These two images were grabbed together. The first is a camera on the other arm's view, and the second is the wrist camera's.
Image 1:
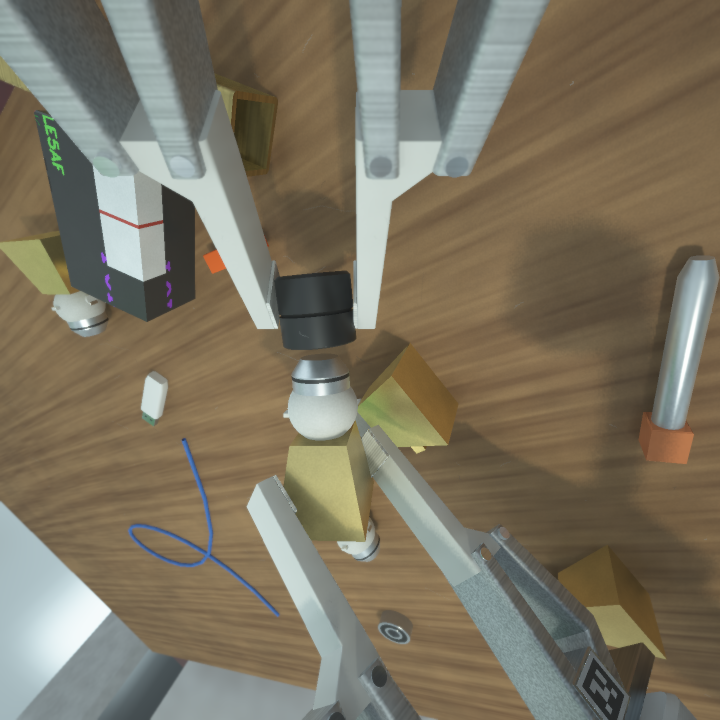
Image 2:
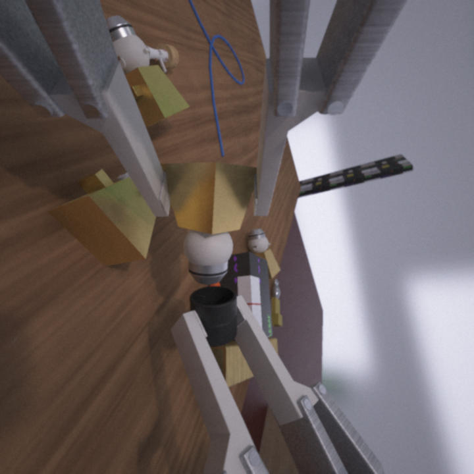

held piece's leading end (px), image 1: (319, 356)
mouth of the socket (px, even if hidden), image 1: (320, 342)
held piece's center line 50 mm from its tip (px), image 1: (328, 478)
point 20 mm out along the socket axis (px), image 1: (326, 396)
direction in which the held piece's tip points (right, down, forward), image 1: [-0.05, -0.98, -0.19]
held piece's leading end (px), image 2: (207, 279)
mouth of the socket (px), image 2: (213, 295)
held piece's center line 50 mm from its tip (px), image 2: (209, 190)
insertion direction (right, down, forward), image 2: [0.01, 0.98, 0.22]
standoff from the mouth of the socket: 6.6 mm
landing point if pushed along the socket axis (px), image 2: (208, 290)
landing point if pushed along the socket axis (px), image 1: (317, 339)
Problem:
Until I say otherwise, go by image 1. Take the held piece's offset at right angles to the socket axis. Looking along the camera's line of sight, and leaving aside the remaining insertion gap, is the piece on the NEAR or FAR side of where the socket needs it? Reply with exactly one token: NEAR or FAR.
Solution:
FAR
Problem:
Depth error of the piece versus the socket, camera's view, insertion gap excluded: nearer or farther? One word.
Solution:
farther
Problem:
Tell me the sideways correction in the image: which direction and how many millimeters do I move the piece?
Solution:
Right, 0.9 mm
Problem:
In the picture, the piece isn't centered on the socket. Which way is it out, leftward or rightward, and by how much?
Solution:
Leftward, 0.9 mm
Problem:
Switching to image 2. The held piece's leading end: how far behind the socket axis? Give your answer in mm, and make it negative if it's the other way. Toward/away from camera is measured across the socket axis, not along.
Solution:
+6.7
